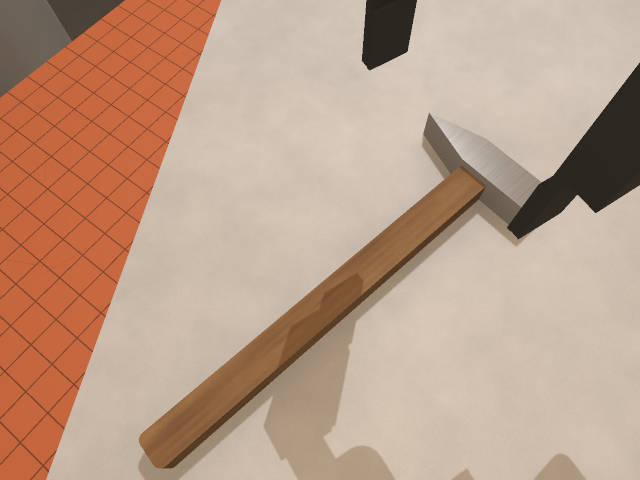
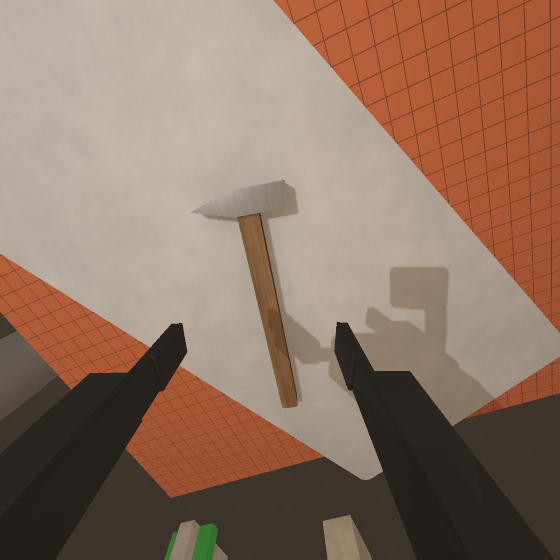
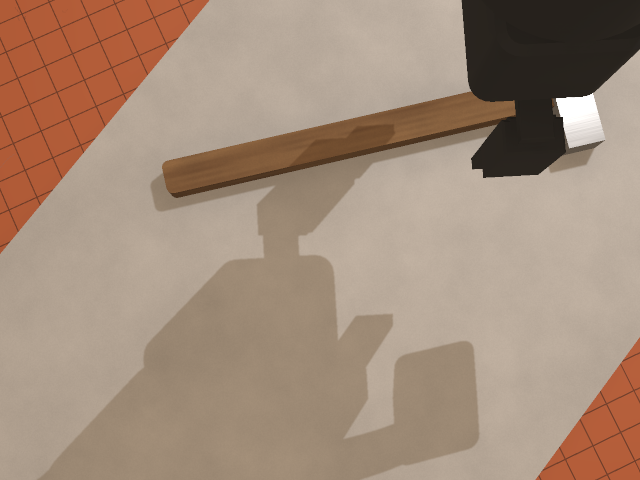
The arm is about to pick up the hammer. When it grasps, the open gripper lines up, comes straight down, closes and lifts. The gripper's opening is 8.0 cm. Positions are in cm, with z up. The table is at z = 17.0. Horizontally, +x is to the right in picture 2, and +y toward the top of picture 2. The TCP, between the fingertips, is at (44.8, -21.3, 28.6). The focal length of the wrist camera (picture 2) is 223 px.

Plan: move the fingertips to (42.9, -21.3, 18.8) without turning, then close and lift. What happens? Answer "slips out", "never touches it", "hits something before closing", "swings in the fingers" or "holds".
never touches it
